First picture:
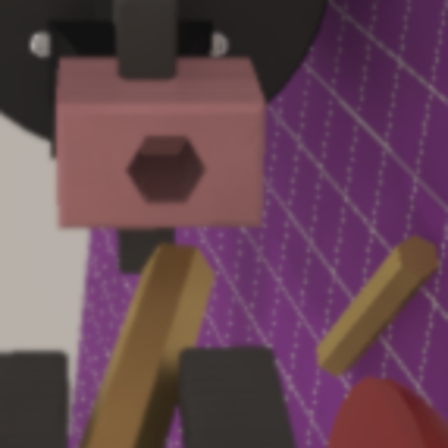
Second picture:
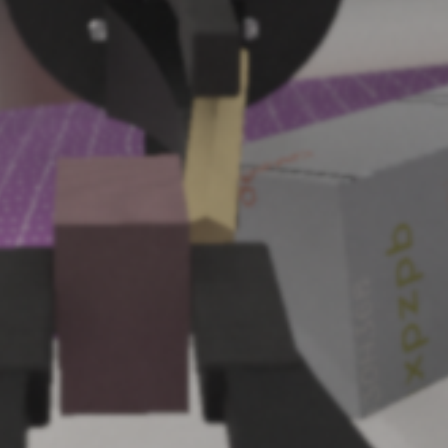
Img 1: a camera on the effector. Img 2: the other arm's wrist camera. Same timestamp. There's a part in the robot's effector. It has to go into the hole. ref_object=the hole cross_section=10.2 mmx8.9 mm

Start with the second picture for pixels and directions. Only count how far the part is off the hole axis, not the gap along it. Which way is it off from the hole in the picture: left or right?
Right
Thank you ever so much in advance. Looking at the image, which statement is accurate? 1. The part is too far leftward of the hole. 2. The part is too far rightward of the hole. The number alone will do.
2
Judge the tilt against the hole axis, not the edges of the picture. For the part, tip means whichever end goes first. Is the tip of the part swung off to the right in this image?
No.
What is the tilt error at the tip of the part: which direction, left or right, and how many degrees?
Left, 9°
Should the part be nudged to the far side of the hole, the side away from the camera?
No
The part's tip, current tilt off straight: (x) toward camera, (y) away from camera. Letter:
y
